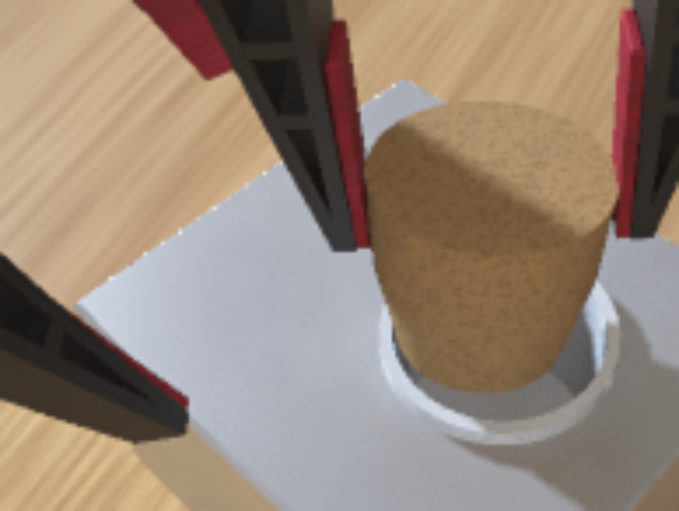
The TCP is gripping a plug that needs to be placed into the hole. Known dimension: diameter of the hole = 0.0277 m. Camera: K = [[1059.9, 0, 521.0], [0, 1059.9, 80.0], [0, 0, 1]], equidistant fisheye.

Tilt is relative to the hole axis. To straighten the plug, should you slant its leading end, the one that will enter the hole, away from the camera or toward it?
away
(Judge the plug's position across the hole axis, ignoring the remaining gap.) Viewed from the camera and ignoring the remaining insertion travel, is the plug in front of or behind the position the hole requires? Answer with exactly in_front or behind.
in_front
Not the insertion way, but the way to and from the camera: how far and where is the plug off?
1.7 mm too close to the camera
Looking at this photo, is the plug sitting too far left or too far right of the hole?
It's sitting too far left.
